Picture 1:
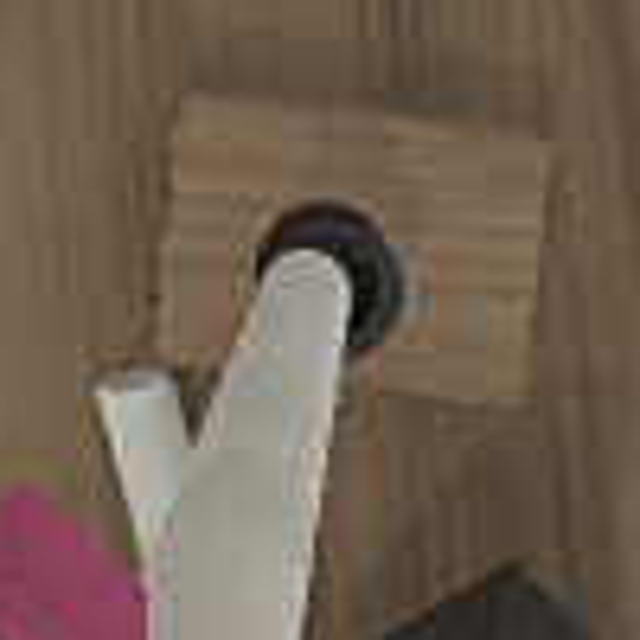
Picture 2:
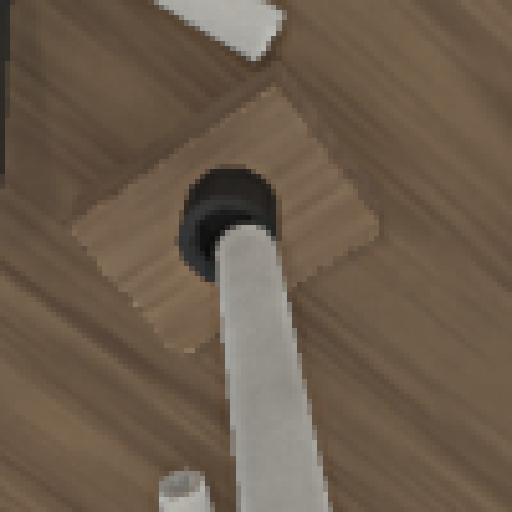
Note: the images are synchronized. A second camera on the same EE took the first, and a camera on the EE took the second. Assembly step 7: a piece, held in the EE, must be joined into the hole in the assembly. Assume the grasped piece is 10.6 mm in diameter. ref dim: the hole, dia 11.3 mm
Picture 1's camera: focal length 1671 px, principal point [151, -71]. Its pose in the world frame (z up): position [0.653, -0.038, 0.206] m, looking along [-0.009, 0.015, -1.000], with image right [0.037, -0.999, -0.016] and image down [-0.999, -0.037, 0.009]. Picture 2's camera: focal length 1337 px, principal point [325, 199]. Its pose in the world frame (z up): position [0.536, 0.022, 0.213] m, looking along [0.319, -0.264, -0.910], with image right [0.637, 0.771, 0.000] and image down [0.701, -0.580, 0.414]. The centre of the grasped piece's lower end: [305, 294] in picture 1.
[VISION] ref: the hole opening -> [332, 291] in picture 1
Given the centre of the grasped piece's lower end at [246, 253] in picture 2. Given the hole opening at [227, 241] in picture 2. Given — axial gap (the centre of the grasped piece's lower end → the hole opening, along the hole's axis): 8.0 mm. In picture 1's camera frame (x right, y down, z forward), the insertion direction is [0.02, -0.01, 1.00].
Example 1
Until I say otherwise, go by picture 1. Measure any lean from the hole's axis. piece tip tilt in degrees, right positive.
8

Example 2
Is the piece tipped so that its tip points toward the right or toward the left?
Its tip points toward the right.

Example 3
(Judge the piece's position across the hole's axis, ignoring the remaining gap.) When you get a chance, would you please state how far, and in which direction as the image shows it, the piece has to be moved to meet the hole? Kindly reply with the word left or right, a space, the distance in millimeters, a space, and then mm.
right 4 mm

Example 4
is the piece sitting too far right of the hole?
no

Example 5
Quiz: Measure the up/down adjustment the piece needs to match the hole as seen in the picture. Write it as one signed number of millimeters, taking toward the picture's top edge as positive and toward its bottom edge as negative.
-1 mm

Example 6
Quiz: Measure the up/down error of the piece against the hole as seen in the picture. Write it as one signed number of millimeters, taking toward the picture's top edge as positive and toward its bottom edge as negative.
+1 mm
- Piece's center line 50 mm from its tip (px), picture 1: [273, 408]
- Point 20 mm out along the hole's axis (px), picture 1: [348, 331]
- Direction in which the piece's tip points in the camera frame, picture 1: [0.15, 0.01, 0.99]
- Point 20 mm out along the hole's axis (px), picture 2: [219, 294]
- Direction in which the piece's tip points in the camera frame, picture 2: [-0.11, -0.34, 0.93]
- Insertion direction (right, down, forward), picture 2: [0.00, -0.41, 0.91]
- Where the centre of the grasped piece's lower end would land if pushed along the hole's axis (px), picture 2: [249, 233]
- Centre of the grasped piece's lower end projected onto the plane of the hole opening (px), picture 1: [300, 279]
